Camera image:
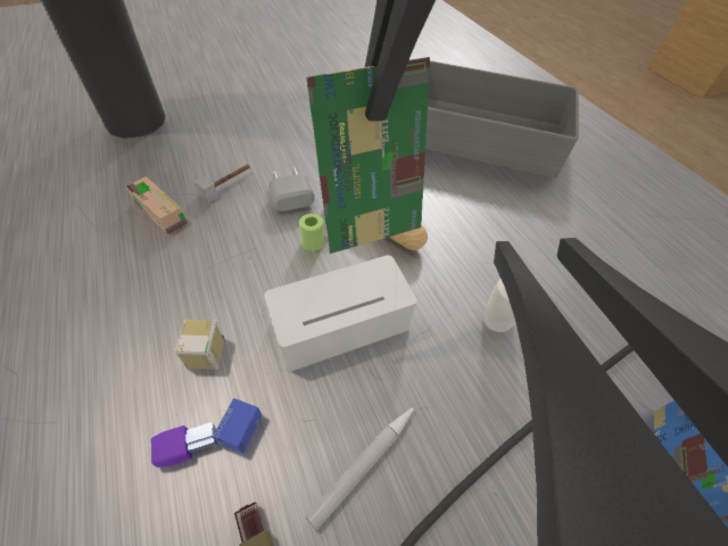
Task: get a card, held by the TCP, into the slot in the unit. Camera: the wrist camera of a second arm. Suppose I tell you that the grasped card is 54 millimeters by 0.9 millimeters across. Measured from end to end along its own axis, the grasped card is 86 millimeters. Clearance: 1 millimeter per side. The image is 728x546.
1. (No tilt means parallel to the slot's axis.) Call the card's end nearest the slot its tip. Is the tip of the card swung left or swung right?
It's swung right.
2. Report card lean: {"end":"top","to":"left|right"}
{"end":"top","to":"left"}
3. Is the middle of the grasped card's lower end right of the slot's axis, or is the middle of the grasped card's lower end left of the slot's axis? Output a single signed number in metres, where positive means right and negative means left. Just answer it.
0.0166
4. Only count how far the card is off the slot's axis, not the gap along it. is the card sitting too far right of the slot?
yes
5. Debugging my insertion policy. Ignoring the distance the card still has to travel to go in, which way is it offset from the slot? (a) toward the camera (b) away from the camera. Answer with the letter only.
b
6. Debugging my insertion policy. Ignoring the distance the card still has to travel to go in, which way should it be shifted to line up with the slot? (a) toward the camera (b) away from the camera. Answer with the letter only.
a
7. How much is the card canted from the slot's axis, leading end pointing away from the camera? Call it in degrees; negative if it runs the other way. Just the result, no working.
-12
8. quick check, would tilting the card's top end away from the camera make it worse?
yes
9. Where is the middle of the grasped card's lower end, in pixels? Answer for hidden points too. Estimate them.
(376, 240)
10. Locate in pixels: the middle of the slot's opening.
(344, 310)
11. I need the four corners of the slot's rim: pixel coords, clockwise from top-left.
(302, 322), (383, 296), (385, 299), (303, 325)
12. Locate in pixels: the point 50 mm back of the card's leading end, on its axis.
(373, 151)
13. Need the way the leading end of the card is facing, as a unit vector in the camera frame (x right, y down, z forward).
[0.06, 0.77, 0.64]
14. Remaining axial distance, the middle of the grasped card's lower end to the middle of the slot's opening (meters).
0.0592 m
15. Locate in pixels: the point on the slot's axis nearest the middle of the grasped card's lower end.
(345, 251)
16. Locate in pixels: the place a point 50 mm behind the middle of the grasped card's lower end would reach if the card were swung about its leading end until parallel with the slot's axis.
(384, 164)
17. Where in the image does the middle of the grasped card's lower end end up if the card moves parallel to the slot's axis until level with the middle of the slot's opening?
(370, 300)
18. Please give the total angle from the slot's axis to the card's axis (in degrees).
13°
